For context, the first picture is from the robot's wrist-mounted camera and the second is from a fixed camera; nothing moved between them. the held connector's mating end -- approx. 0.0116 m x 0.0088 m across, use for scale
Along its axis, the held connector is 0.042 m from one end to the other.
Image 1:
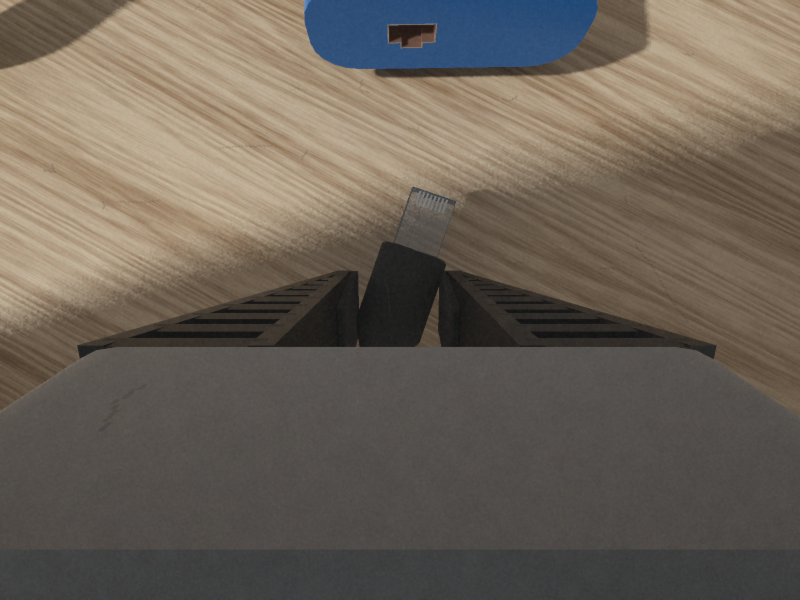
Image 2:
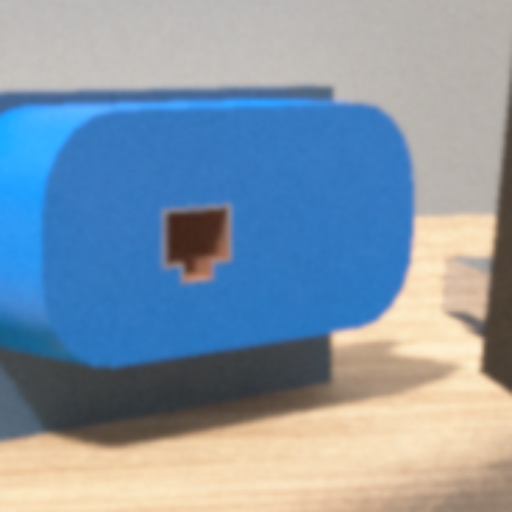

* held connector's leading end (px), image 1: (433, 196)
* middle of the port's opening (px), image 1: (411, 33)
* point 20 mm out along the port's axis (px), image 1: (413, 106)
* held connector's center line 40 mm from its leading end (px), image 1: (383, 344)
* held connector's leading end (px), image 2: (484, 282)
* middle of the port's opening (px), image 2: (197, 236)
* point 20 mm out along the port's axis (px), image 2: (310, 248)
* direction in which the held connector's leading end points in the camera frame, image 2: [-0.38, -0.13, 0.91]
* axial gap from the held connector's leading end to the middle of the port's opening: 42.8 mm
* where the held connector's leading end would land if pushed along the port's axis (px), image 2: (222, 251)
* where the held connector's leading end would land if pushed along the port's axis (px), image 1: (430, 39)
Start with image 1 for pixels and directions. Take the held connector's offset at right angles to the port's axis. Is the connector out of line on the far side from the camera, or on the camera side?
On the far side from the camera, 2.7 mm.
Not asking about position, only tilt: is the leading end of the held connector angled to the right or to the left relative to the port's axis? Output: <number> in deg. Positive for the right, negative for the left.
20
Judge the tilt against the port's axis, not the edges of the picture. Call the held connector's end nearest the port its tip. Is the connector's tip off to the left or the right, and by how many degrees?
The right, 20°
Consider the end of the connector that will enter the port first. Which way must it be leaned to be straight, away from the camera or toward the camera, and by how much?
Away from the camera, 7°
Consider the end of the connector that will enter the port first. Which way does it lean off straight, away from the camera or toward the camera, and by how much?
Toward the camera, 7°
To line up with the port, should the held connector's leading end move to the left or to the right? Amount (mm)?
left, 4.7 mm
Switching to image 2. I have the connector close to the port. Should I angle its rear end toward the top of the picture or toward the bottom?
Top
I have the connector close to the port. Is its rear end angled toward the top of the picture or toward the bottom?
Bottom
